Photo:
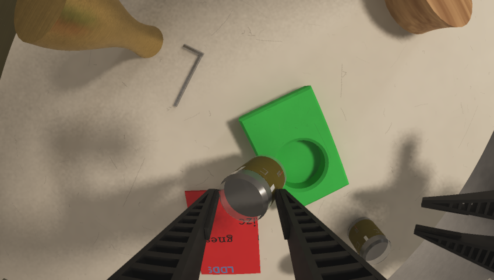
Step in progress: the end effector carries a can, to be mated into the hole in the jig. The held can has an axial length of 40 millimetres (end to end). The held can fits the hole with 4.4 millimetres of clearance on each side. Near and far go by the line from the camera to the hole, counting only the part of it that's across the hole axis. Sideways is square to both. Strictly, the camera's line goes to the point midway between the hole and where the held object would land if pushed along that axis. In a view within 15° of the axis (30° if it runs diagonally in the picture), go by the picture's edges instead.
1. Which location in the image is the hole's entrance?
(301, 166)
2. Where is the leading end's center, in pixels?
(266, 174)
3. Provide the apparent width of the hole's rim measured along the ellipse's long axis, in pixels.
52 px
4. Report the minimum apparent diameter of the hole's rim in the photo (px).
47 px
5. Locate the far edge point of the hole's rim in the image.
(310, 187)
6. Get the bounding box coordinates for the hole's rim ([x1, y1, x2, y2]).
[275, 140, 326, 189]
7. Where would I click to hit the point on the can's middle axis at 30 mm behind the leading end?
(248, 192)
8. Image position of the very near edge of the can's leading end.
(259, 157)
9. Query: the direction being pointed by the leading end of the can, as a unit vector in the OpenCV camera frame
[0.39, -0.20, 0.90]
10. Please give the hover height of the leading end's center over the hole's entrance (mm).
10.7 mm
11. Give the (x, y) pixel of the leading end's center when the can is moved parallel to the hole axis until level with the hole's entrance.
(265, 168)
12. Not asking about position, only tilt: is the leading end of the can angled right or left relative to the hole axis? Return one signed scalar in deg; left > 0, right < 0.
-20
